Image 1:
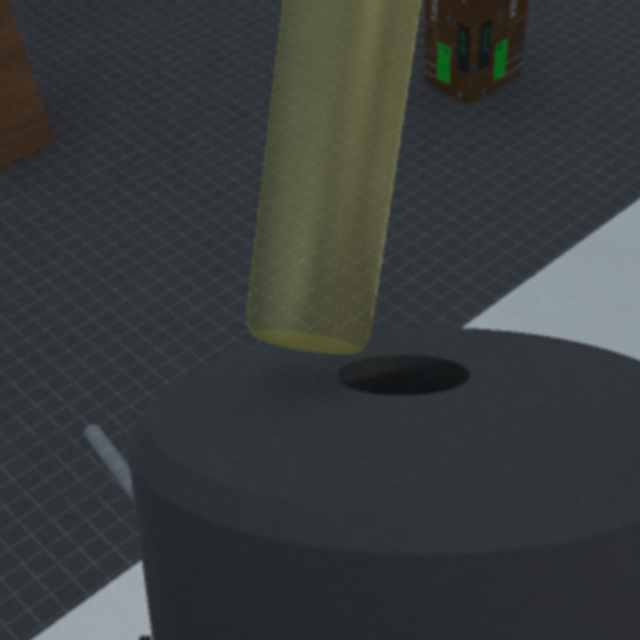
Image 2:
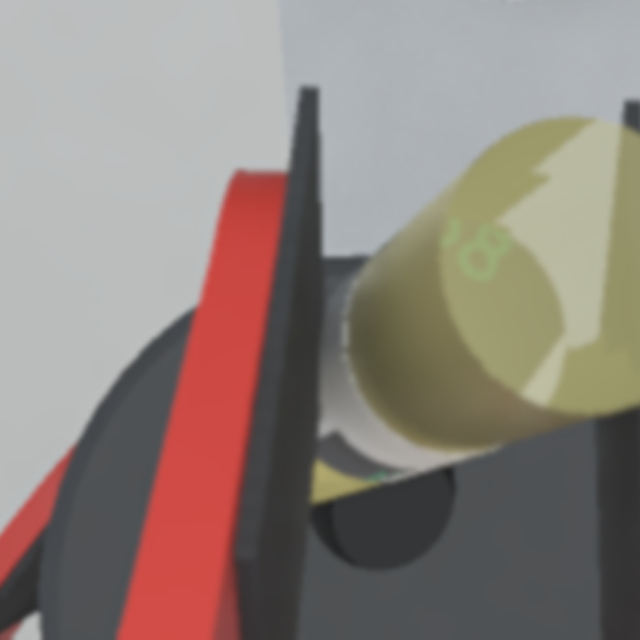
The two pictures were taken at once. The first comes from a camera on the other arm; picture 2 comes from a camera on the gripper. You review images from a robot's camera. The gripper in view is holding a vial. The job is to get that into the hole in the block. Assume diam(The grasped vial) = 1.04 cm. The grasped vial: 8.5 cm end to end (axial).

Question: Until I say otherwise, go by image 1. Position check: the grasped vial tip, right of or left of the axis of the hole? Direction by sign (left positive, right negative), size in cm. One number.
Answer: 0.82

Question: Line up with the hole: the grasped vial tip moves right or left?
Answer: right

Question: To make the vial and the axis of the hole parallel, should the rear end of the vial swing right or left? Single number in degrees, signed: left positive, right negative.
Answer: 10

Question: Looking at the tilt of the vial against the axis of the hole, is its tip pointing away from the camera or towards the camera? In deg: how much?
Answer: 7° towards

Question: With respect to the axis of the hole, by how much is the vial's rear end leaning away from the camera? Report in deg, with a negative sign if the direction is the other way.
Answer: 7

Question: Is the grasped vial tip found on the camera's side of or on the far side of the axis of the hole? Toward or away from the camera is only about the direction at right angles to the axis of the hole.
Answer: camera's side

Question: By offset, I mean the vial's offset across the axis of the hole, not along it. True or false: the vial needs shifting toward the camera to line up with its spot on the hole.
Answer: False
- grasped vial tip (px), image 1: (306,341)
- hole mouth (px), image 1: (403,374)
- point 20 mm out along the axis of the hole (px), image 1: (401,132)
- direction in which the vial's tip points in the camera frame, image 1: [-0.17, 0.95, 0.28]
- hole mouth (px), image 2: (380,487)
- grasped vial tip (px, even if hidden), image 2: (279,438)
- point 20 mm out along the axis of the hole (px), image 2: (369,471)
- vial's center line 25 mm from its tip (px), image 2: (328,409)
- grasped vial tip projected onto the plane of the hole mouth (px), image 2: (282,441)
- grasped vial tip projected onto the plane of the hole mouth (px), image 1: (308,381)
